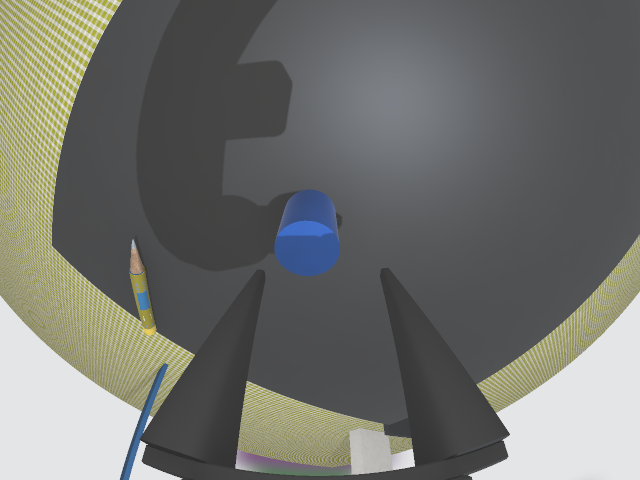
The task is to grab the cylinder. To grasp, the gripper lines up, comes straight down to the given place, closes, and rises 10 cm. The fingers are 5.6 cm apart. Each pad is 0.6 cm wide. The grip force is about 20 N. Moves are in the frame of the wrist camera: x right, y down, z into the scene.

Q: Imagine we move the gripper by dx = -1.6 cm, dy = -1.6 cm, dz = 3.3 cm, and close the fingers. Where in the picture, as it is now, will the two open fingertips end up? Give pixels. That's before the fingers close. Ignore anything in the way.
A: (251, 241) and (341, 240)

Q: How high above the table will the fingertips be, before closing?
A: 2.6 cm

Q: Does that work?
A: Yes

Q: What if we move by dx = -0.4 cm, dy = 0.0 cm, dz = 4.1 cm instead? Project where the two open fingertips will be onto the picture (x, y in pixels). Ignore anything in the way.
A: (273, 265) and (359, 264)

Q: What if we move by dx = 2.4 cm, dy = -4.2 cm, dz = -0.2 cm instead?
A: (313, 185) and (425, 187)
